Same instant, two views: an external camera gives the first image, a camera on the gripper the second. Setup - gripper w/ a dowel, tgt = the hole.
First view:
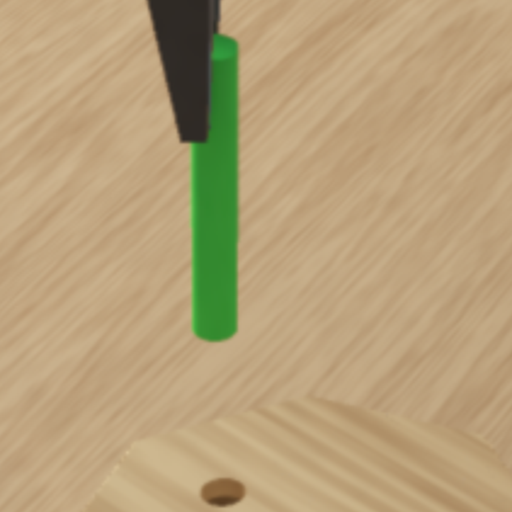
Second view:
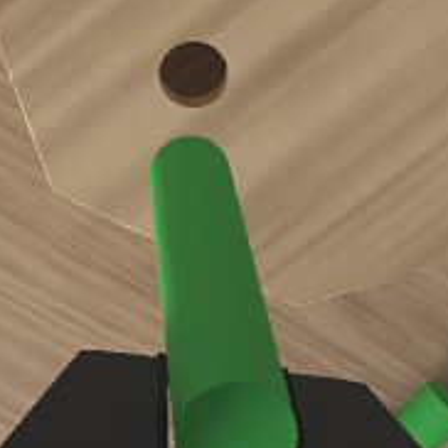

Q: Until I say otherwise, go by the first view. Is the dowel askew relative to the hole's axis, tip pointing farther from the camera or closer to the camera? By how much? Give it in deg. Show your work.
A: Tip at (214, 328)
50 mm back along its center line: (214, 111)
If it were straight, that would be at (202, 107)
The difference has a component of 4.5 px closer to the camera
At about 2.79 px/mm, that's 4.5 / 2.79 = 1.6 mm
Its tail end leans asin(1.6 / 50) = 2° that way, so its tip points farther from the camera
Final answer: 2° farther

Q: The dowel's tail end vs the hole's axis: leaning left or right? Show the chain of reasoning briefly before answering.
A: Tip at (214, 328)
50 mm back along its center line: (214, 111)
If it were straight, that would be at (202, 107)
The difference has a component of 11.5 px right
At about 5.4 px/mm, that's 11.5 / 5.4 = 2.1 mm
Its tail end leans asin(2.1 / 50) = 2° that way, so its tip points left
Final answer: right

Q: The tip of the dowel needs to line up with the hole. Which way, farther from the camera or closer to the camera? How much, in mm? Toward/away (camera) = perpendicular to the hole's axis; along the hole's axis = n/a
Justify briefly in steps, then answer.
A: The first view: tip at (214, 328), hole at (223, 492)
The second view: tip at (190, 174), hole at (193, 74)
Let g be the gap along the axis, d the offset away from the first view's camera, and s the offset to the right in the first view
s ≈ 0.1 mm
In the first view it looks 32.2 mm out along the axis: 0.79 g + 0.62 d = 32.2
In the second view it looks -1.2 mm across the axis (right is positive): -0.99 d + 0.1 s = -1.2
Solving: g = 39.8 mm, d = 1.2 mm
Final answer: 1.2 mm closer
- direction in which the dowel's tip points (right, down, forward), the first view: [-0.01, 0.76, 0.65]
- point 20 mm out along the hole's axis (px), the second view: (197, 120)
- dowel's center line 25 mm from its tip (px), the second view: (203, 252)
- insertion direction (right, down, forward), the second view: [-0.01, -0.35, 0.94]
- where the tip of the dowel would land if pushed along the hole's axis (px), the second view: (184, 73)
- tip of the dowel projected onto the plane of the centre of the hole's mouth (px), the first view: (223, 488)
